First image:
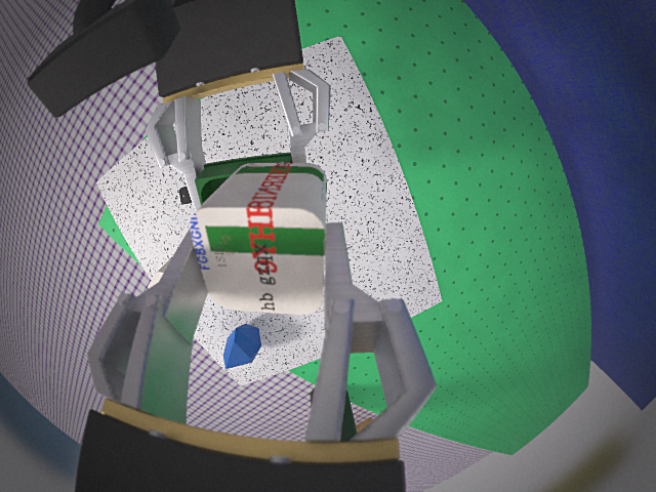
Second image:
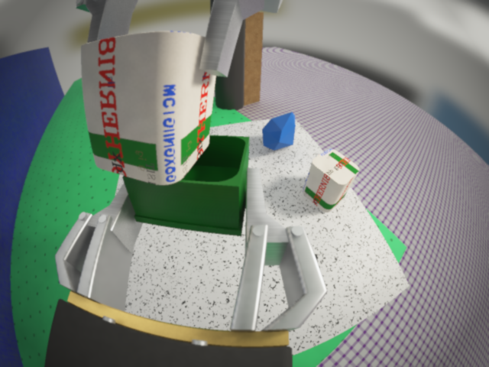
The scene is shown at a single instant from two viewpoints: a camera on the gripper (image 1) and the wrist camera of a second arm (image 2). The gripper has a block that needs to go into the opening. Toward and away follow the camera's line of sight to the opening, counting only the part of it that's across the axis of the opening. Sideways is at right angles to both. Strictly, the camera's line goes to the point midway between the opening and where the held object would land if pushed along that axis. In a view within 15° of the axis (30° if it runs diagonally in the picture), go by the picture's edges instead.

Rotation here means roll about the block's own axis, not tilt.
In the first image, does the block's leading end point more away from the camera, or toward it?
away
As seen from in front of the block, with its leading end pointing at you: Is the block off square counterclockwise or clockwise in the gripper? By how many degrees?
4 degrees counterclockwise
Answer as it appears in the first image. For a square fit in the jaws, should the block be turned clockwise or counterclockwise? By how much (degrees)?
4 degrees counterclockwise
